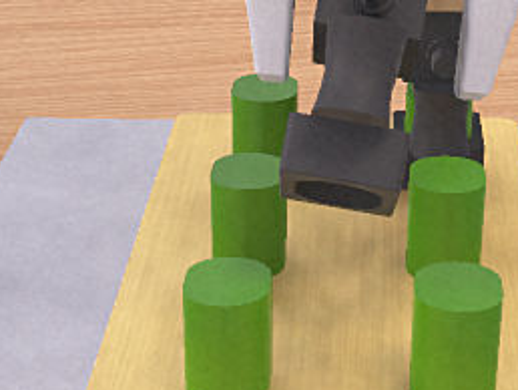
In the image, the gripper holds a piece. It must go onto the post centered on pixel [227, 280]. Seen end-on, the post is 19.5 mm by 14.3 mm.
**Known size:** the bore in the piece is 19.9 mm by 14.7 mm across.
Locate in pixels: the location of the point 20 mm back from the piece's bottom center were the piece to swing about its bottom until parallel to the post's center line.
(340,74)
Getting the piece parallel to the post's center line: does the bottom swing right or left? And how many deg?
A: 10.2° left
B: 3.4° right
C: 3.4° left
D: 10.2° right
D
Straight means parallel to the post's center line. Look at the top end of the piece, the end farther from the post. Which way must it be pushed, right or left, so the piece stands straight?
Left
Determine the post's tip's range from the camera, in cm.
27.1 cm
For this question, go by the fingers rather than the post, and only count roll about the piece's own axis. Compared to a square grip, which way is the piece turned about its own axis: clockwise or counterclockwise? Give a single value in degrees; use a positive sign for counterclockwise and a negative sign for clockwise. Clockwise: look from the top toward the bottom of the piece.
0.2
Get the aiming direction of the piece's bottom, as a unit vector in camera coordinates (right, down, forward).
[-0.18, 0.98, 0.00]
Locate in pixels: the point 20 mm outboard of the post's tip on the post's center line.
(225,164)
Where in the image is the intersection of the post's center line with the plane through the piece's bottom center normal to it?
(226,207)
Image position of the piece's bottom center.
(337,195)
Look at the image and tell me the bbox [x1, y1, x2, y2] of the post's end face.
[182, 257, 271, 306]
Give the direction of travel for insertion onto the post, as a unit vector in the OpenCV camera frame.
[0.01, 0.85, 0.52]
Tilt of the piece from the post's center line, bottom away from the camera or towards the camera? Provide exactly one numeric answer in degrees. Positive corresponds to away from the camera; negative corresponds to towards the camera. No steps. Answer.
-31.4
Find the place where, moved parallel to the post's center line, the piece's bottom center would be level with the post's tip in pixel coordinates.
(336,267)
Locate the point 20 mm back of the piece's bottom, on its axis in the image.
(359,74)
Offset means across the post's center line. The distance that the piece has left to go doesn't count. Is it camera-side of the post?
No.
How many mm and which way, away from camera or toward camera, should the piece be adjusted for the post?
5 mm toward the camera.
